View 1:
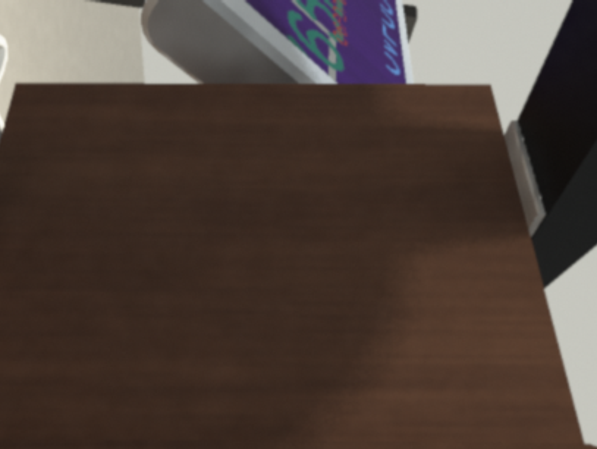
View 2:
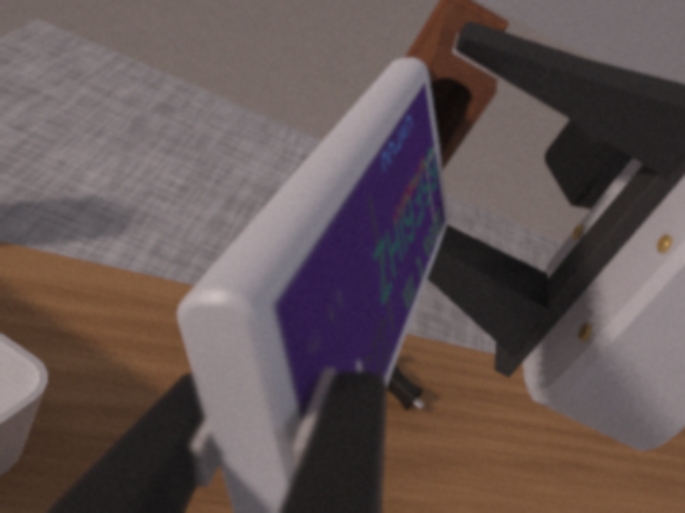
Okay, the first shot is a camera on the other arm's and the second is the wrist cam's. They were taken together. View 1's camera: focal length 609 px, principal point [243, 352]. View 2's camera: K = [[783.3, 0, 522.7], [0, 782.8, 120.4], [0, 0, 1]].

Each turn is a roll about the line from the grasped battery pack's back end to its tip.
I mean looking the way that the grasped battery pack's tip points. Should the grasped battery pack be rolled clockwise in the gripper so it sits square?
yes
